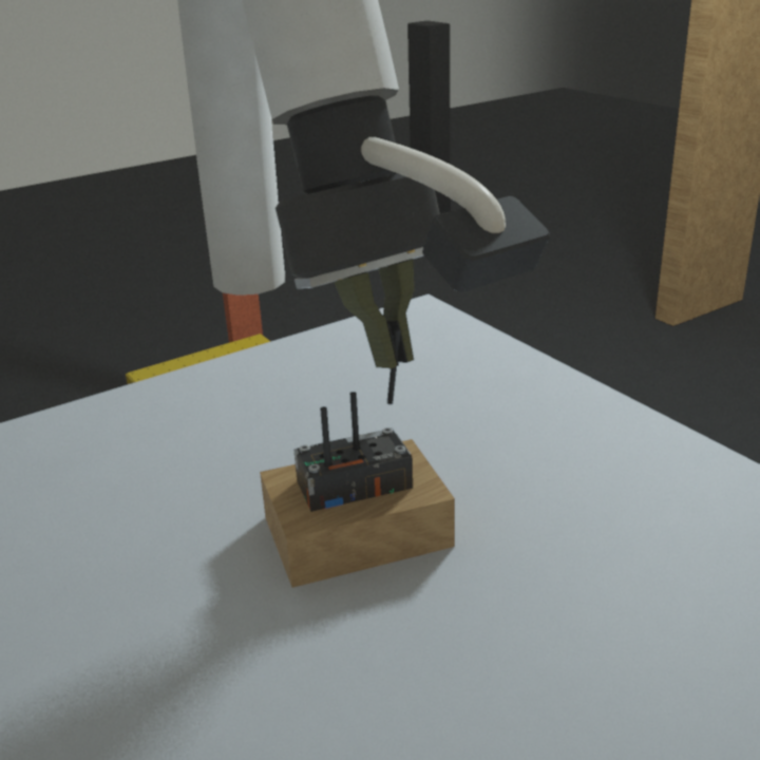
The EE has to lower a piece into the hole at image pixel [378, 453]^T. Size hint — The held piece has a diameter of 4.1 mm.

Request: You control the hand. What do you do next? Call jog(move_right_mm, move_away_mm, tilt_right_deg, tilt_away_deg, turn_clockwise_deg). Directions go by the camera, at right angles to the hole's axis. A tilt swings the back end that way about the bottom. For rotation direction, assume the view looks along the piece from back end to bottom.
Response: jog(-8.2, -42.9, -7, 1, 0)
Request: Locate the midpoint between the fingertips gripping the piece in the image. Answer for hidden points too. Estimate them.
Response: [395, 363]
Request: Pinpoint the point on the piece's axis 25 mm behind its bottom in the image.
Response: [393, 367]
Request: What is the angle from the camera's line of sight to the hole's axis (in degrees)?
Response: 57.3
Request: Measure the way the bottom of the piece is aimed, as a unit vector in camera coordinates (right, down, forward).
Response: [-0.08, 0.87, 0.49]
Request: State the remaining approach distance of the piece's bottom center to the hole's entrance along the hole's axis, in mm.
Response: 9 mm
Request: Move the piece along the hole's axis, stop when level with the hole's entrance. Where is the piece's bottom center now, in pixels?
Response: [390, 415]
